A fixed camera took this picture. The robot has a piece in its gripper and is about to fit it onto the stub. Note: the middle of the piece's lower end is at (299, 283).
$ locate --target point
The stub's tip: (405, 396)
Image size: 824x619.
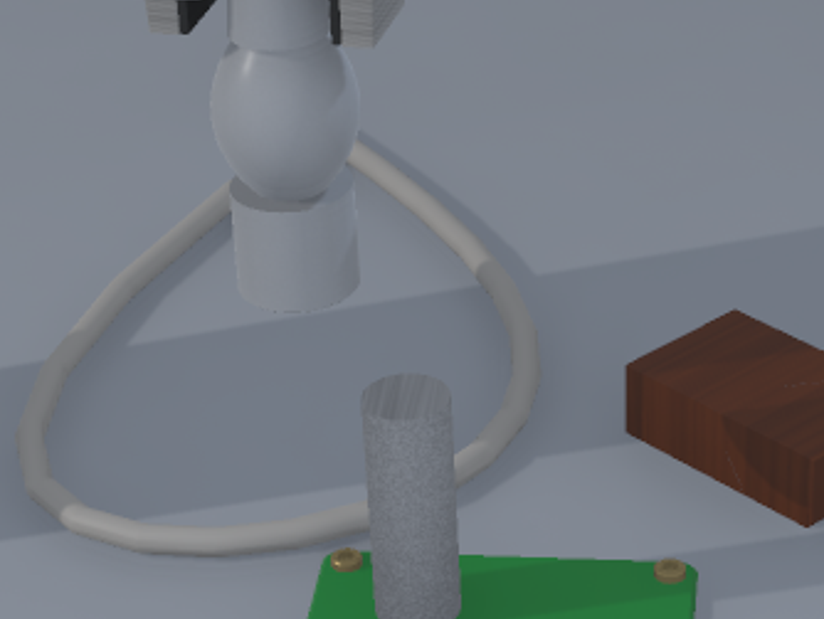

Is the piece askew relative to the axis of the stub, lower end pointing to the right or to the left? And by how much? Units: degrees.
0.0°

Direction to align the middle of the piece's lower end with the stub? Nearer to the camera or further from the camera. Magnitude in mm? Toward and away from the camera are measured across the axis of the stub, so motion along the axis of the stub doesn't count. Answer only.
Nearer, 16.3 mm

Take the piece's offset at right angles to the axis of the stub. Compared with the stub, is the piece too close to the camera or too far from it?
Too far

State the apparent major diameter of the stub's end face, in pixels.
90 px

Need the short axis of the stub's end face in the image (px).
47 px

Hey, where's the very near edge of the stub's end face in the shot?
(408, 420)

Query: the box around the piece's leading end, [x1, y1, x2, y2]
[238, 253, 360, 313]

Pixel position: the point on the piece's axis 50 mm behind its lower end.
(280, 49)

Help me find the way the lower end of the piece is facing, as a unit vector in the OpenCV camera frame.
[0.10, 0.84, 0.54]

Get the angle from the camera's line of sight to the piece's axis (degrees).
60.9°

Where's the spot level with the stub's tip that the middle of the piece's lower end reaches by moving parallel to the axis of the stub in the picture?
(305, 360)
